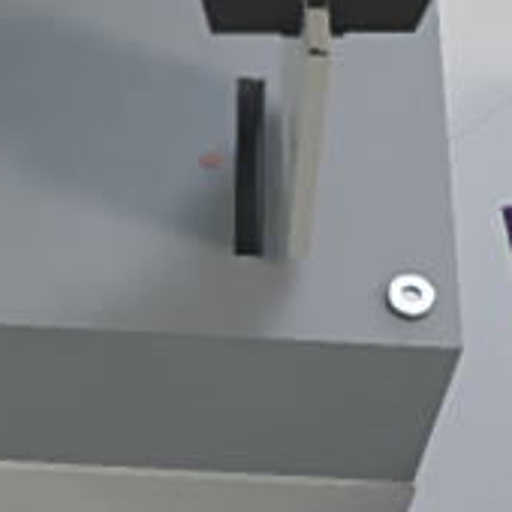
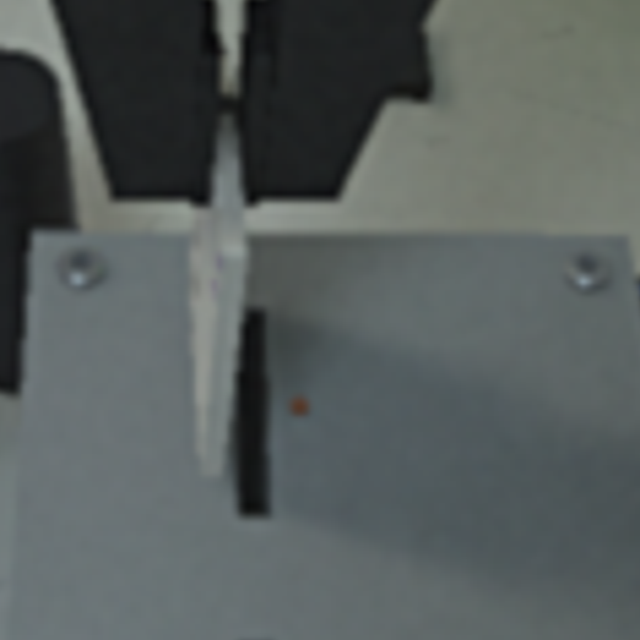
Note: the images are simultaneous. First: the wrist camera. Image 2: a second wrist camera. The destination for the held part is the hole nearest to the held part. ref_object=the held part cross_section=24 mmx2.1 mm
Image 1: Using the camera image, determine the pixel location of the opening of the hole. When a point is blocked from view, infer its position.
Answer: (250, 162)

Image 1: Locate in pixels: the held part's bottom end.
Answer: (293, 167)

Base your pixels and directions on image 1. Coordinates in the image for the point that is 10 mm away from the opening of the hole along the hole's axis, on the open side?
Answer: (257, 106)

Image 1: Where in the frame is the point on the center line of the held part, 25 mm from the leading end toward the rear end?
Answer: (307, 12)

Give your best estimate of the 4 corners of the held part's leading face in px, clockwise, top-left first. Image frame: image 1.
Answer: (279, 85), (297, 85), (308, 256), (288, 257)

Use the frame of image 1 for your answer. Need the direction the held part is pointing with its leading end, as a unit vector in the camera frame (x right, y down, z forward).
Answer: [0.01, 0.56, 0.83]

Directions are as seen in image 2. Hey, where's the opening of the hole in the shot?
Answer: (251, 407)

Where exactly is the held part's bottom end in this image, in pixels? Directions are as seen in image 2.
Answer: (205, 373)

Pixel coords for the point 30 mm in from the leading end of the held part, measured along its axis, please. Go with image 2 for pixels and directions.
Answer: (224, 159)

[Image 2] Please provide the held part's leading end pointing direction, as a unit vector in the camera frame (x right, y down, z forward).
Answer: [0.01, 0.56, 0.83]

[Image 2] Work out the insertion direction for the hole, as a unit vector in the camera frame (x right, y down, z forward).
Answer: [0.06, 0.57, 0.82]

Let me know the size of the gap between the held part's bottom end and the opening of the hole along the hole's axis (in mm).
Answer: 3 mm

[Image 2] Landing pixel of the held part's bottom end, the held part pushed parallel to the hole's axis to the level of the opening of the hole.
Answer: (205, 388)

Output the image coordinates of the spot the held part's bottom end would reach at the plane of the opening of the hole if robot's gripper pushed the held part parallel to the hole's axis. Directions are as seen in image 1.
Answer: (290, 181)

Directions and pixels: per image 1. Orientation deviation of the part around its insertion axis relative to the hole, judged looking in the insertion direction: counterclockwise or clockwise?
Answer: counterclockwise

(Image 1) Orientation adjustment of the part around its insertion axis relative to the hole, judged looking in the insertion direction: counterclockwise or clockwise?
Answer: clockwise

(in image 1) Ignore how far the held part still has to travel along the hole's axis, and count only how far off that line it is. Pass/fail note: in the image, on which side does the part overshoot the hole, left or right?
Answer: Right

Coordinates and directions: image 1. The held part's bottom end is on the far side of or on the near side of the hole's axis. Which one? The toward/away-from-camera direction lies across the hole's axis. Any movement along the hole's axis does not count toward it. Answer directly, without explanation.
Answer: near side

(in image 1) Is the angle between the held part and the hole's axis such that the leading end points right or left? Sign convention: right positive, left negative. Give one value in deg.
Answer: 3

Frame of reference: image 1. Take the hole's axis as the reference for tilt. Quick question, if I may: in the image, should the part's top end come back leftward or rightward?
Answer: It should come back 3° rightward.

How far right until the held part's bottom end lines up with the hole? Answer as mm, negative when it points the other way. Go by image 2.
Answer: 5

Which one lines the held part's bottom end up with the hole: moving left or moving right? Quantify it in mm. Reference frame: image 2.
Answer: right, 5 mm
